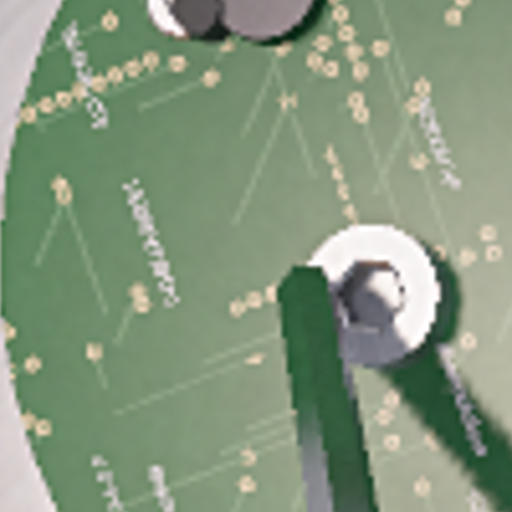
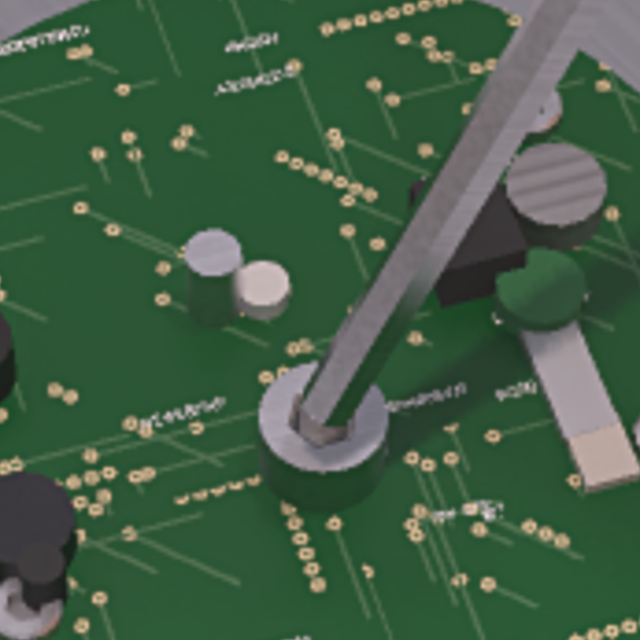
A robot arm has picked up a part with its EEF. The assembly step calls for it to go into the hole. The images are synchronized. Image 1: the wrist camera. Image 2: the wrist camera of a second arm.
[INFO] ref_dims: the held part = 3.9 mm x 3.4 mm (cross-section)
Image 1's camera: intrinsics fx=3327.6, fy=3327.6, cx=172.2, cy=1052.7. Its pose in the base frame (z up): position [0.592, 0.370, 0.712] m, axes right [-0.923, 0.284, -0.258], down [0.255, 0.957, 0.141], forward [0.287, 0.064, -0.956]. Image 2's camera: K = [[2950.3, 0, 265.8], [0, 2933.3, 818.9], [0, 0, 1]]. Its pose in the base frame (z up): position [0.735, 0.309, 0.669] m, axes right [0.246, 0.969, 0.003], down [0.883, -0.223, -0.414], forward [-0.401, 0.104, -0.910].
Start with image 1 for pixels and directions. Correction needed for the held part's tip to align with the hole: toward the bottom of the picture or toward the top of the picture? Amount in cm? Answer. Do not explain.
0.00 cm

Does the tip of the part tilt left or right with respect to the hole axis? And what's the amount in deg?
15 deg left

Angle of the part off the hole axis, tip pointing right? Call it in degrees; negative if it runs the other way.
-15

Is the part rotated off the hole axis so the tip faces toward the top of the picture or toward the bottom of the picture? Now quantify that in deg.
22 deg up

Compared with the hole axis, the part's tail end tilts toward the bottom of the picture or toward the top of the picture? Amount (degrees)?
22 deg down

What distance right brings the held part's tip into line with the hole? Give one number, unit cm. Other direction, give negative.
0.29
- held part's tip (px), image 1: (306, 290)
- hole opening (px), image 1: (369, 295)
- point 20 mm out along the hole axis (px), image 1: (300, 269)
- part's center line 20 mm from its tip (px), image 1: (324, 398)
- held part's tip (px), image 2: (323, 409)
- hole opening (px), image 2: (323, 416)
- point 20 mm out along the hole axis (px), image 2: (330, 246)
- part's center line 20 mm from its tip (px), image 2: (455, 191)
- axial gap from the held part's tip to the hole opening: 0.55 cm
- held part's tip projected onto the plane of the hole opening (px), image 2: (322, 452)
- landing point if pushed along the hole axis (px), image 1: (325, 297)

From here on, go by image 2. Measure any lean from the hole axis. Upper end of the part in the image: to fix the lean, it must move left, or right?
left

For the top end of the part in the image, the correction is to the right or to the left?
left
